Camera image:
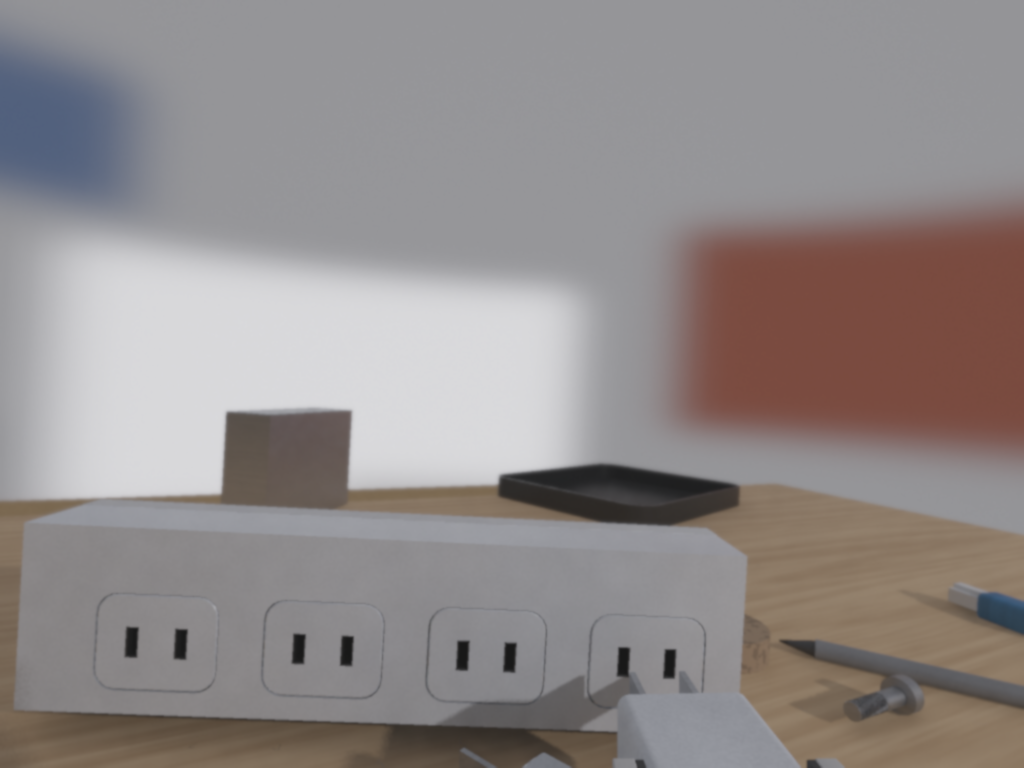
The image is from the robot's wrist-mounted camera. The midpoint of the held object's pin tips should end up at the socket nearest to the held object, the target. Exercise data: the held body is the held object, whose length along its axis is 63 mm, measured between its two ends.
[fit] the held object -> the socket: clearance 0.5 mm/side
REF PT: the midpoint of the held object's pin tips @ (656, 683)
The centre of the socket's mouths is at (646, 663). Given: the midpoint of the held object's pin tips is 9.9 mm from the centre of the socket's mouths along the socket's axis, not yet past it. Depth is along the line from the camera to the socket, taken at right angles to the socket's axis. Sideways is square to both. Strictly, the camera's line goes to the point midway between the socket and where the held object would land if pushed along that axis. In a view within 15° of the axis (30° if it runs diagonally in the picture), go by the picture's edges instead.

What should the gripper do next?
Twist the held object 3° clockwise, as seen from its tail end. Then slide it straight in.
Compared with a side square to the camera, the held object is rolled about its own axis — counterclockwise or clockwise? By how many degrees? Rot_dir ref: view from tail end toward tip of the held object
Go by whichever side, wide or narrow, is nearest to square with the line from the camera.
Clockwise, 29°
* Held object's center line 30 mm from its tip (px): (699, 760)
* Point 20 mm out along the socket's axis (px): (669, 704)
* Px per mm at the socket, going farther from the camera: 3.6
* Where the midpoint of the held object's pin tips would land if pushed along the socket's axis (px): (646, 664)
